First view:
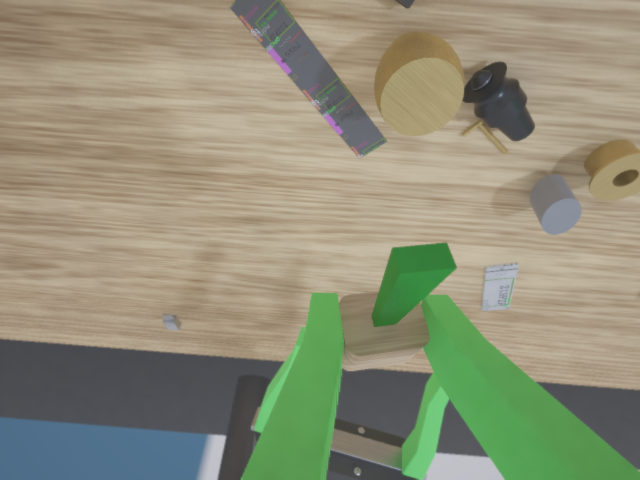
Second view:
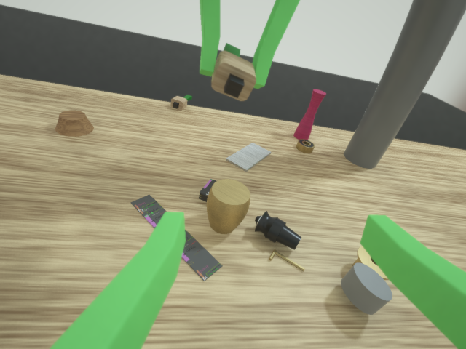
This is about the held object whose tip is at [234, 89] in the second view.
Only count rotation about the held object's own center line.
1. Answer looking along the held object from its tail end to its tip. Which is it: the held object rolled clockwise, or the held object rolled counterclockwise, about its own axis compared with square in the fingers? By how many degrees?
Counterclockwise, 8 degrees
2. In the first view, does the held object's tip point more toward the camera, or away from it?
Away
